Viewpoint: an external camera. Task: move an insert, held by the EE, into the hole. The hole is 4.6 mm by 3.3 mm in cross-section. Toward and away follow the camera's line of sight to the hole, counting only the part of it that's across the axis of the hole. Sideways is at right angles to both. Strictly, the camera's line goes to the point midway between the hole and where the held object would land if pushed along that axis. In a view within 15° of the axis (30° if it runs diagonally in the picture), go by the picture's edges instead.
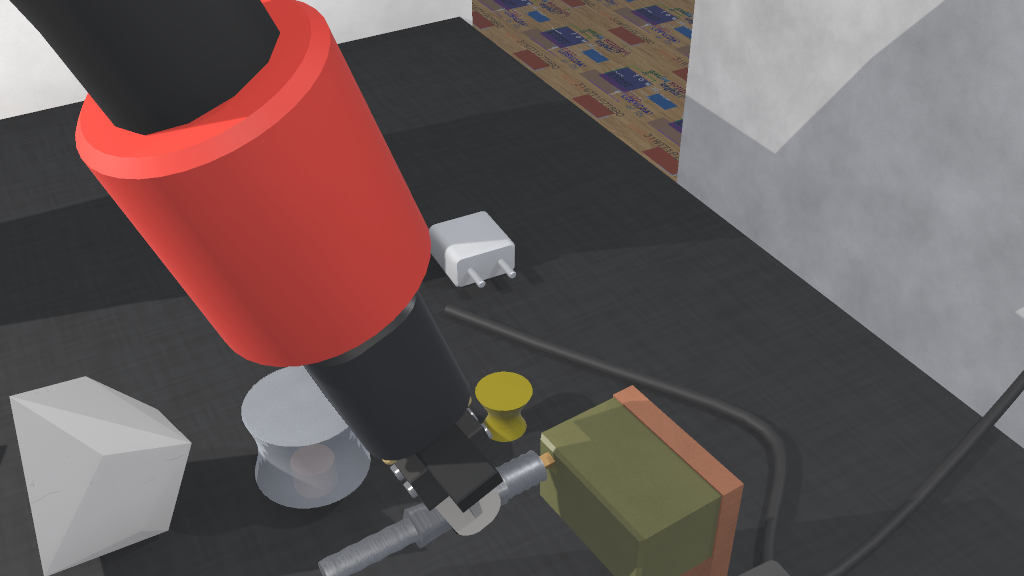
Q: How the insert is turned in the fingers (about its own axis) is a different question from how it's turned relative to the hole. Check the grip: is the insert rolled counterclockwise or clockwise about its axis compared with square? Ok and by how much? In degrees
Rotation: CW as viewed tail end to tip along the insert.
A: Hard to tell from this view: probably between 39° clockwise and 1° clockwise. A closer look or another angle would help.

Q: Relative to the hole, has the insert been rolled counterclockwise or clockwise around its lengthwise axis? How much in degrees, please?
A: Can't tell exactly from this view: somewhere between 41° clockwise and 4° clockwise. A closer look or another angle would help.

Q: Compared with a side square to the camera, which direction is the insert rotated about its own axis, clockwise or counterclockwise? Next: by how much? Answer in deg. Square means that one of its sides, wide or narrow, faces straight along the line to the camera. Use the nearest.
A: Hard to tell from this view: somewhere between 8° counterclockwise and 45° counterclockwise. I'd look again from closer, or from another side.

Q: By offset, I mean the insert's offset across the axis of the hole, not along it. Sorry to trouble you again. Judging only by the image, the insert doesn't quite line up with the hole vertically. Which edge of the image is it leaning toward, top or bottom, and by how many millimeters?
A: Top, 3.6 mm

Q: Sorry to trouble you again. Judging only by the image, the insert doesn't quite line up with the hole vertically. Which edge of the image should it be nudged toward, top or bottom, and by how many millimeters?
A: Bottom, 3.6 mm

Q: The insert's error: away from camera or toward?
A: Toward the camera.

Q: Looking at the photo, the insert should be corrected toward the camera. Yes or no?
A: No
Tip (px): (551, 458)
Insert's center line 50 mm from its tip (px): (428, 520)
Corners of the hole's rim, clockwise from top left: (549, 461), (557, 469), (556, 476), (549, 468)
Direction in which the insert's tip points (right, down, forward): [0.83, -0.34, 0.44]

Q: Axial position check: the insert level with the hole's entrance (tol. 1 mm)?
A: Yes
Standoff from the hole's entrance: 0.2 mm
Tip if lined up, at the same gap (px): (552, 469)
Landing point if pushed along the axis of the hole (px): (551, 458)
